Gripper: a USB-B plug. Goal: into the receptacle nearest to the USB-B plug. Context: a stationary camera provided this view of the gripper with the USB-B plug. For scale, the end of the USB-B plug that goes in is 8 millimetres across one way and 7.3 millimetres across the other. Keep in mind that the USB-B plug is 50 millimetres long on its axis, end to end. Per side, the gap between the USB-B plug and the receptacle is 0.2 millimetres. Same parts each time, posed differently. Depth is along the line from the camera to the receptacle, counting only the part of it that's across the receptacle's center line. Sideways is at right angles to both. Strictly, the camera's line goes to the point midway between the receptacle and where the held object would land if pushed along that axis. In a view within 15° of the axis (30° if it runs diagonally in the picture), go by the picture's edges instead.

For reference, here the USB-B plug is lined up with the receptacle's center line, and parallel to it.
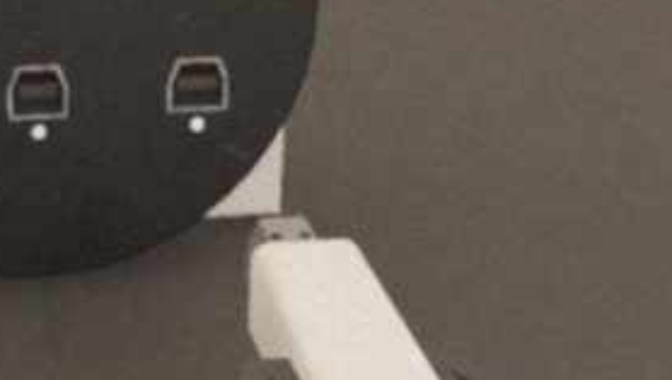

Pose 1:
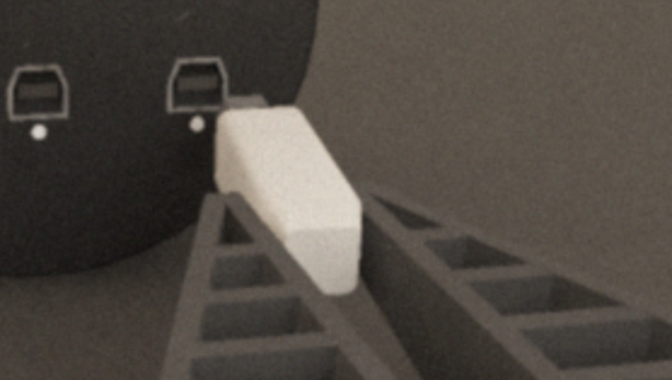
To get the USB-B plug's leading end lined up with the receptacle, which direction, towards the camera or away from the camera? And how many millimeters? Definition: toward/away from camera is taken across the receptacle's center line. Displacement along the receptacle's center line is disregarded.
Towards, 3.4 mm
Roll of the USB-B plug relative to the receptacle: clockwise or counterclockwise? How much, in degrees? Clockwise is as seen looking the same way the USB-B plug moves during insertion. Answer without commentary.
0 degrees
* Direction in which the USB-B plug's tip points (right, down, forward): [-0.02, -0.42, 0.91]
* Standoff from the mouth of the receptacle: 12.5 mm

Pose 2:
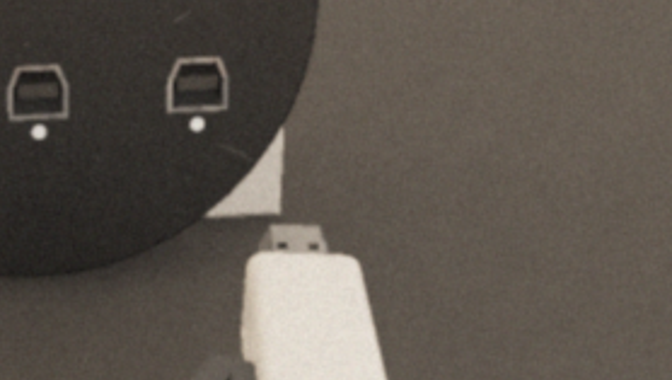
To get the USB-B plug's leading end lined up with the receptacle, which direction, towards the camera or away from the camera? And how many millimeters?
Away, 1.7 mm
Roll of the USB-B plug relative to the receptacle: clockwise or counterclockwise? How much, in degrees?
Clockwise, 1 degree
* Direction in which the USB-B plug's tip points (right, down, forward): [0.13, -0.45, 0.88]
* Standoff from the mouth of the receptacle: 66.7 mm
